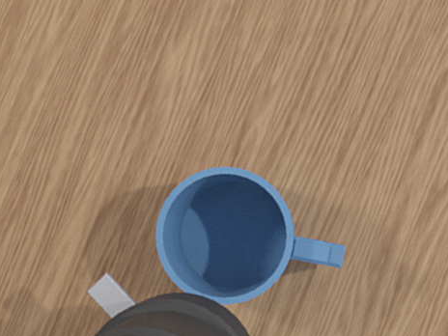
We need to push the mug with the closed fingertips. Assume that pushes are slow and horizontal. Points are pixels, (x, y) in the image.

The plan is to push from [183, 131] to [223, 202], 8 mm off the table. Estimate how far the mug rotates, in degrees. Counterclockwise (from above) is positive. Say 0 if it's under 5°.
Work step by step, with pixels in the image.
In the image, it goes mostly down.
The center of mass is at [242, 236].
The push's line passes through the center of mass.
Pushing down, through the center of mass, slides it with almost no turn.
Answer: 0
